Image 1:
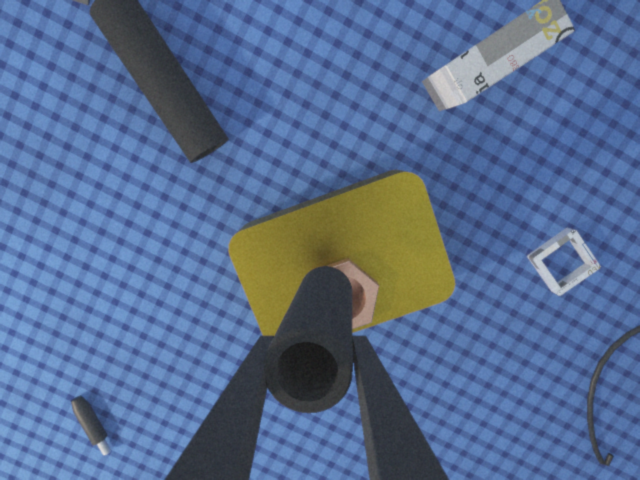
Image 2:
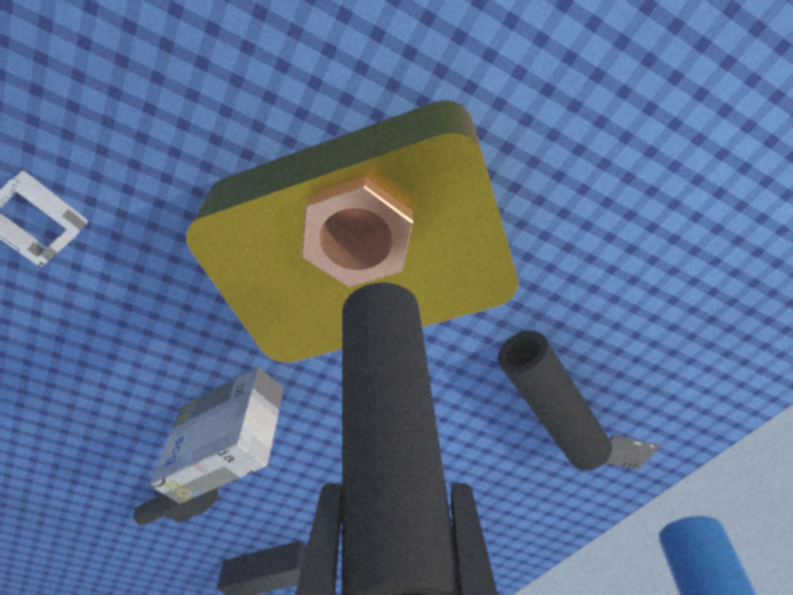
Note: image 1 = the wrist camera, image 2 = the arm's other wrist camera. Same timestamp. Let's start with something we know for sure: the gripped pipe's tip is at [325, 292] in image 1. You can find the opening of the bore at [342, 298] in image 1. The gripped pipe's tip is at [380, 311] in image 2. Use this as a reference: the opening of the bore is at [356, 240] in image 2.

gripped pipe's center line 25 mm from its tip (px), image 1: [322, 306]
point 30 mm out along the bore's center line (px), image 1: [345, 318]
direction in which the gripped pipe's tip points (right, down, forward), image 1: [0.07, -0.13, 0.99]
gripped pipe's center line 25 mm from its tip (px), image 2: [384, 367]
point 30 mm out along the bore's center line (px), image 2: [350, 290]
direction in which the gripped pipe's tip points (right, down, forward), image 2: [-0.07, -0.67, 0.74]
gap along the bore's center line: 25.7 mm
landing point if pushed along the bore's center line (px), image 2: [382, 267]
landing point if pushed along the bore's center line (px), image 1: [325, 277]
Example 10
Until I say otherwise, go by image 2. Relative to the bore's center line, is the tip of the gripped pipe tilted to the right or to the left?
left
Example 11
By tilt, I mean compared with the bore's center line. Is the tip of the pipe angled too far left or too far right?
Too far left
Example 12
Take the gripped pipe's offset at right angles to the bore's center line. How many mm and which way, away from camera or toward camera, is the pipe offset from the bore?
11.3 mm away from the camera.
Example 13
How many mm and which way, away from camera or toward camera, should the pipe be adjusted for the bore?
11.3 mm toward the camera.
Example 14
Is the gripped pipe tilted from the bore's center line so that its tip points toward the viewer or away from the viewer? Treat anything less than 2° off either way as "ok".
toward
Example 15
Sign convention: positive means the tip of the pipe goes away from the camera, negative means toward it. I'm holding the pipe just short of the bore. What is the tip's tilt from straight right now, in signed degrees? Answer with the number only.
-3
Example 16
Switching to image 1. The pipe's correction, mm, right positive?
8.0 mm
